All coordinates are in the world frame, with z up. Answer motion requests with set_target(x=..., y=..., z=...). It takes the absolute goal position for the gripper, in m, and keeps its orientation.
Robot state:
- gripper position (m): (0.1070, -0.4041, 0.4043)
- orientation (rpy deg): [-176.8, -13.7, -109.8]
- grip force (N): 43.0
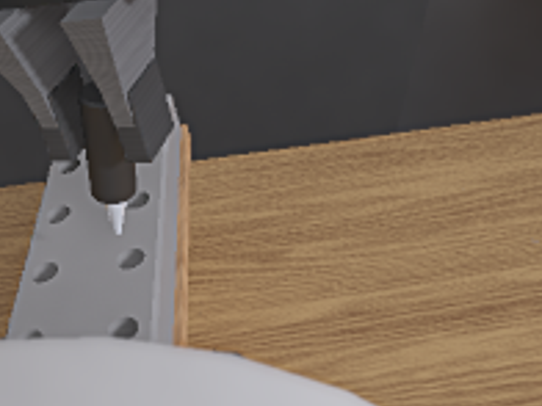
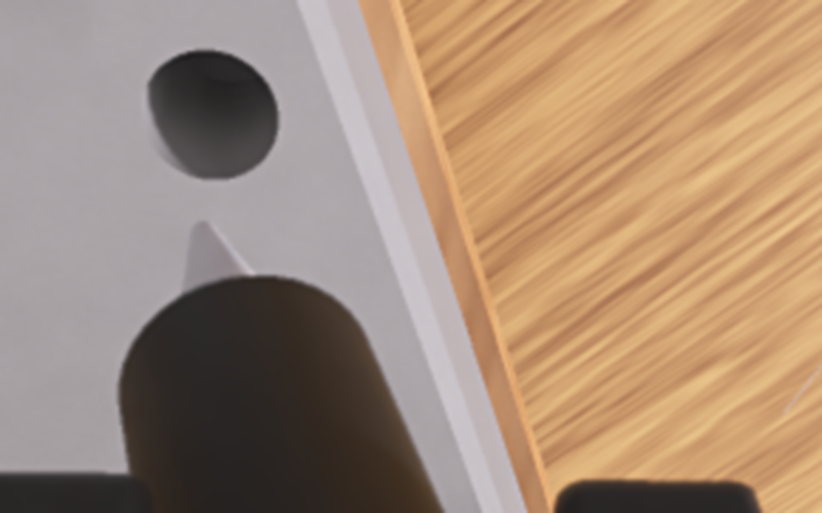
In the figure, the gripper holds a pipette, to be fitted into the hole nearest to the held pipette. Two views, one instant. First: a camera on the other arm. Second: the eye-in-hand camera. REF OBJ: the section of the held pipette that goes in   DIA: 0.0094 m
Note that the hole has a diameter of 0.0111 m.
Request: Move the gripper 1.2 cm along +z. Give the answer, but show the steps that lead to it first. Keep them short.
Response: Now at (0.1070, -0.4041, 0.4043)
Move by (0.0000, 0.0000, 0.0120)
x: 0.1070 + 0.0000 = 0.1070
y: -0.4041 + 0.0000 = -0.4041
z: 0.4043 + 0.0120 = 0.4163
So: set_target(x=0.1070, y=-0.4041, z=0.4163)
